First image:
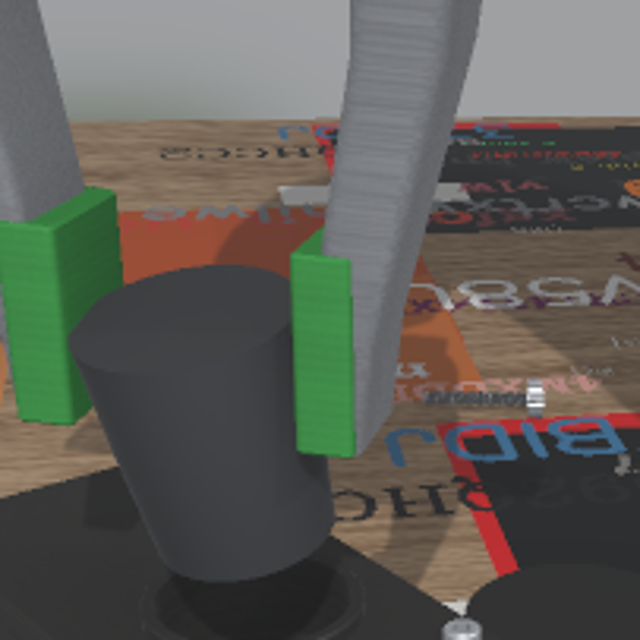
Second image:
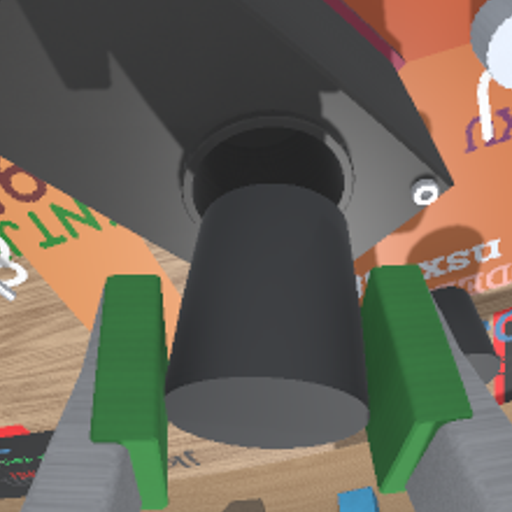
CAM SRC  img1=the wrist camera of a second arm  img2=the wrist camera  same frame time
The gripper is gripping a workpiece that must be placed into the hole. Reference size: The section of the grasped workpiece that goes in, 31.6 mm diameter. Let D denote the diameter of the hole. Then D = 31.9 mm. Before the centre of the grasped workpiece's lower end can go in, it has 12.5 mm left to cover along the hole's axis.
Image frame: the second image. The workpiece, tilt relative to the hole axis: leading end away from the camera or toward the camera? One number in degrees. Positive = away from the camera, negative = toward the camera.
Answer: -8
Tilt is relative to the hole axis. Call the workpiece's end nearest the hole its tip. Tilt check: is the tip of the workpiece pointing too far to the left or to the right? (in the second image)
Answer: right
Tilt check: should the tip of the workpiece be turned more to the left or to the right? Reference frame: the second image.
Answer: left
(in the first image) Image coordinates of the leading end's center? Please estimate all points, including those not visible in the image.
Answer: (247,529)
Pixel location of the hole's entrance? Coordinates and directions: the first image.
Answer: (253,597)
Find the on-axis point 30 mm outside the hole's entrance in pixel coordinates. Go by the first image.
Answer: (237,426)
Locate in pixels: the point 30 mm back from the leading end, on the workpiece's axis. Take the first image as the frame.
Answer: (197,361)
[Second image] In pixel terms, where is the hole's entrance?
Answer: (268,190)
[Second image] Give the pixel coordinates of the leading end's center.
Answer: (274,232)
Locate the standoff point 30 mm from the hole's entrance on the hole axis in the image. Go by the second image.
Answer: (283,303)
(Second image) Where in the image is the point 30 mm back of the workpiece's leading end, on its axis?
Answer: (267,377)
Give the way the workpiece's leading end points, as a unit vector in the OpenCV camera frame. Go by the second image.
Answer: [0.10, -0.77, 0.63]
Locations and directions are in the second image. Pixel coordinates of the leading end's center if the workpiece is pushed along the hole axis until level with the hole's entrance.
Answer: (268,190)
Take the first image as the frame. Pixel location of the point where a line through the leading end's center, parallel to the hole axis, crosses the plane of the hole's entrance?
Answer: (253,597)
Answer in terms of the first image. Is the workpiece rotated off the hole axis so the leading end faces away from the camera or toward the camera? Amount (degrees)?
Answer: Away, 6°
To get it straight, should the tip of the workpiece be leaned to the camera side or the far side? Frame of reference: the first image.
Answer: Lean it 6° to the camera side.
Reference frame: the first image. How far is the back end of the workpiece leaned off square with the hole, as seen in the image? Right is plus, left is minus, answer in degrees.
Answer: -9°
